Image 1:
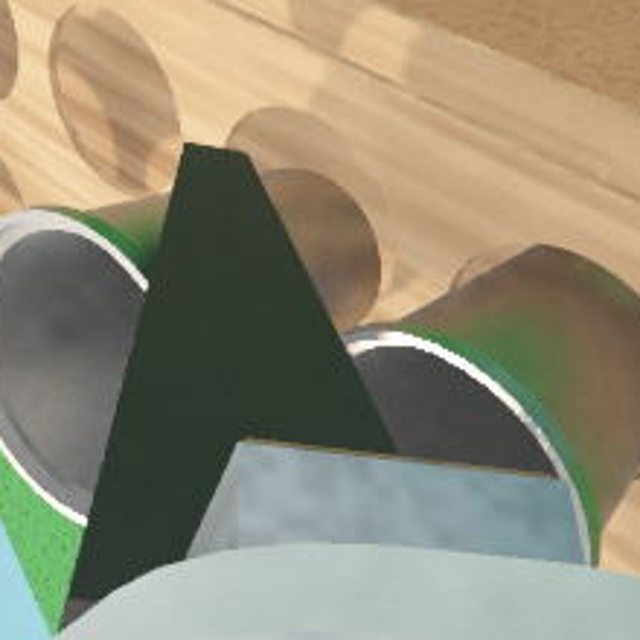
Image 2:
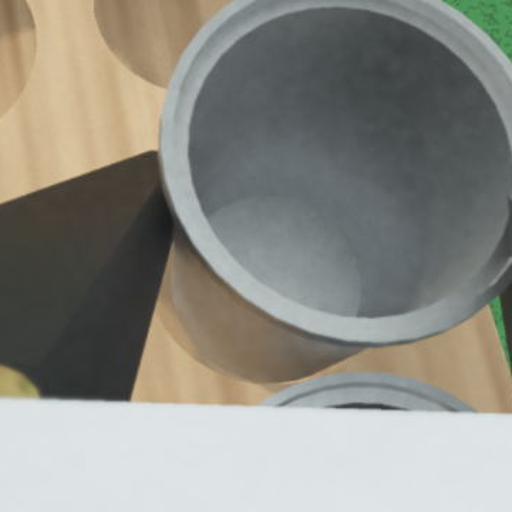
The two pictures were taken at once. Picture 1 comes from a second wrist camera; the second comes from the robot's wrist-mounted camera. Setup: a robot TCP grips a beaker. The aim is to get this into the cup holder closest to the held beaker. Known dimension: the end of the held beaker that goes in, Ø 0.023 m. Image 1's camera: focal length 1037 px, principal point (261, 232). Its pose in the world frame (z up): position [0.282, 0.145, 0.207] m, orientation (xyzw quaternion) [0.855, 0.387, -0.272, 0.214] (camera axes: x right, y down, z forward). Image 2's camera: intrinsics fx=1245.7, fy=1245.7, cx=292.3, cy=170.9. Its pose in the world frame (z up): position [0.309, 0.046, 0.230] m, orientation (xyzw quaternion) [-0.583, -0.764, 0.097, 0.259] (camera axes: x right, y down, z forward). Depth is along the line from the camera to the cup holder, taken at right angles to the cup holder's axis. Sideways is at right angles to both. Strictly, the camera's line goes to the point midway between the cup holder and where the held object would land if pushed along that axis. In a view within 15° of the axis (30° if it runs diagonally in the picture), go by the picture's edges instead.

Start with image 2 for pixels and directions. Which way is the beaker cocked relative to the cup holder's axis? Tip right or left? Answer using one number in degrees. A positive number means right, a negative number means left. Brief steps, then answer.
Tip at (270, 284)
30 mm back along its center line: (330, 192)
If it were straight, that would be at (267, 178)
The difference has a component of 62.4 px right
At about 10.72 px/mm, that's 62.4 / 10.72 = 5.8 mm
Its back end leans asin(5.8 / 30) = 11° that way, so its tip points left
Answer: -11
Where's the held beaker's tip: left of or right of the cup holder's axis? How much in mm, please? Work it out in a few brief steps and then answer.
Tip at (270, 284), cup holder at (273, 259)
Gap along the axis ≈ 4.6 mm
Pushed straight in, it lands at (270, 296)
Its miss has a component of 3.6 px left
Scale that way ≈ 8.38 px/mm
Offset = 3.6 / 8.38 = 0.4 mm
Answer: 0.4 mm left
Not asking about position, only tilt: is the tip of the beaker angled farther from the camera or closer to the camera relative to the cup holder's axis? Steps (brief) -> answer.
Tip at (270, 284)
30 mm back along its center line: (330, 192)
If it were straight, that would be at (267, 178)
The difference has a component of 12.0 px closer to the camera
At about 9.84 px/mm, that's 12.0 / 9.84 = 1.2 mm
Its back end leans asin(1.2 / 30) = 2° that way, so its tip points farther from the camera
Answer: Farther
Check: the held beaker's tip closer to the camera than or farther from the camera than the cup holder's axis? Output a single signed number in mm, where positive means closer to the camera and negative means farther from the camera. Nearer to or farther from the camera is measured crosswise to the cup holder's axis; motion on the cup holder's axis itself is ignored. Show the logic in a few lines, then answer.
Image 2: tip at (270, 284), cup holder at (273, 259)
Image 1: tip at (303, 254), cup holder at (301, 216)
Let g be the gap along the axis, d the offset away from image 2's camera, and s the offset to the right in image 2
s ≈ -0.4 mm
In image 2 it looks -2.8 mm out along the axis: 0.34 g + 0.94 d = -2.8
In image 1 it looks 2.3 mm out along the axis: 0.76 g + 0.31 d - 0.57 s = 2.3
Solving: g = 4.6 mm, d = -4.7 mm
Answer: 4.7
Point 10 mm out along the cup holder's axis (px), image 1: (250, 246)
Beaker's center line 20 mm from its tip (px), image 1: (204, 305)
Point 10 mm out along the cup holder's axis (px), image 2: (273, 228)
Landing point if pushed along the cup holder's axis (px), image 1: (326, 240)
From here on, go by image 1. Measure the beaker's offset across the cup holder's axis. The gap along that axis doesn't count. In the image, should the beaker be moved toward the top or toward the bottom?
Top
